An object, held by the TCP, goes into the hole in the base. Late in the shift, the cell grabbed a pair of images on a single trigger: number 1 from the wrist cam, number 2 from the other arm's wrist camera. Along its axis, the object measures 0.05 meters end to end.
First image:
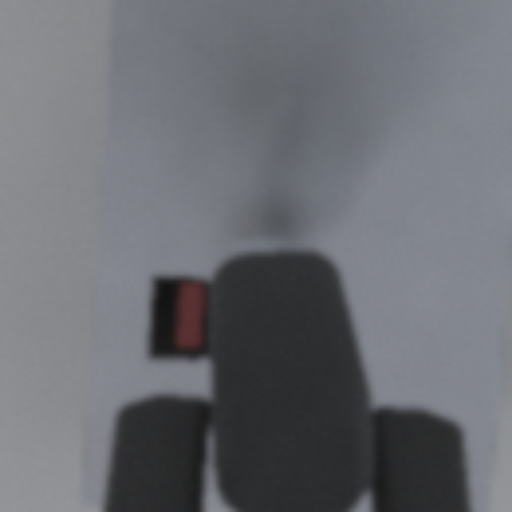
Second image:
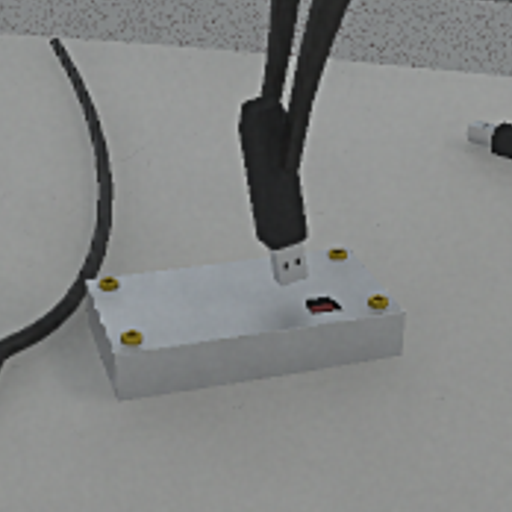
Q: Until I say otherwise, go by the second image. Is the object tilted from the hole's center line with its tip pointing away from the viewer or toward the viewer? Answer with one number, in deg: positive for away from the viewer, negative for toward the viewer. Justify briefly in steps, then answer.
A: Tip at (289,276)
30 mm back along its center line: (272,175)
If it were straight, that would be at (292,171)
The difference has a component of 2.6 px toward the viewer
At about 1.51 px/mm, that's 2.6 / 1.51 = 1.7 mm
Its back end leans asin(1.7 / 30) = 3° that way, so its tip points away from the viewer
So: 3

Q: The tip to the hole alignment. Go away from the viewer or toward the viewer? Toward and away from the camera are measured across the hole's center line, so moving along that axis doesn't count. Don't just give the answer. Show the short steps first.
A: The second image: tip at (289,276), hole at (322,304)
The first image: tip at (271,280), hole at (190,319)
Let g be the gap along the axis, d the offset away from the second image's camera, and s the offset to the right in the second image
s ≈ -9.0 mm
In the second image it looks 7.0 mm out along the axis: 0.88 g + 0.48 d + 0.01 s = 7.0
In the first image it looks 7.5 mm across the axis (right is positive): 0.92 d - 0.38 s = 7.5
Solving: g = 5.6 mm, d = 4.4 mm
So: Toward

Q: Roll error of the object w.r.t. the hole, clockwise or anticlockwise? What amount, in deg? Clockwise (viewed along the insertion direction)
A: Anticlockwise, 6°

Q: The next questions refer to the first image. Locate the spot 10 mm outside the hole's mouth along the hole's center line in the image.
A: (188,368)

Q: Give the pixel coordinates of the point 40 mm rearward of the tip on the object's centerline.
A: (290,421)

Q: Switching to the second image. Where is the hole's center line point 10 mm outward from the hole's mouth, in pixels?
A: (323,271)

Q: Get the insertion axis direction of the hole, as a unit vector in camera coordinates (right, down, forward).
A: [-0.07, 0.91, 0.40]

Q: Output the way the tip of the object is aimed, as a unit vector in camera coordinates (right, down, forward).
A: [0.09, 0.88, 0.46]

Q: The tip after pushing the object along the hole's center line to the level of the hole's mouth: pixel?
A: (288,295)

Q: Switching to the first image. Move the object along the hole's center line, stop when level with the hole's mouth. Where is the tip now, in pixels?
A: (270,255)

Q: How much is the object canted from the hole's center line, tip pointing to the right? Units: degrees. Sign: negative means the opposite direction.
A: -1
